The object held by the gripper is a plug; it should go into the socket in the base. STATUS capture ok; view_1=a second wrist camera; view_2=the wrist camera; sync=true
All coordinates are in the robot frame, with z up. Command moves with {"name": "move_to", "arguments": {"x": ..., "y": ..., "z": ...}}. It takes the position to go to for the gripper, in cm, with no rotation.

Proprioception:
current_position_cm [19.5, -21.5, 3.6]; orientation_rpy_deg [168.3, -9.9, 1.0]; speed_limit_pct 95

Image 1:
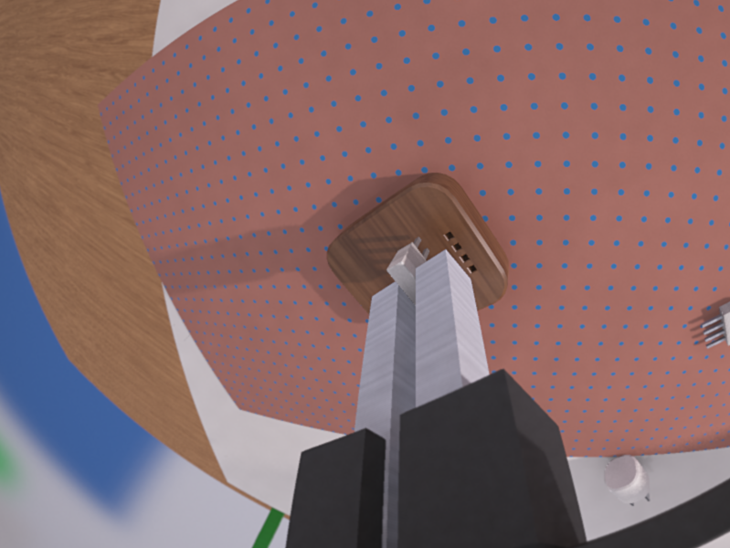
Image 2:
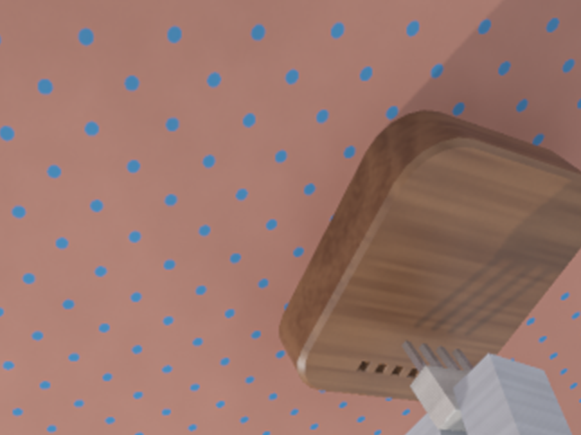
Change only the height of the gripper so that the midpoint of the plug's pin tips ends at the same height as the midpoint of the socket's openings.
{"name": "move_to", "arguments": {"x": 19.5, "y": -21.5, "z": 3.4}}
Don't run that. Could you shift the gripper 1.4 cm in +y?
{"name": "move_to", "arguments": {"x": 19.5, "y": -20.1, "z": 3.6}}
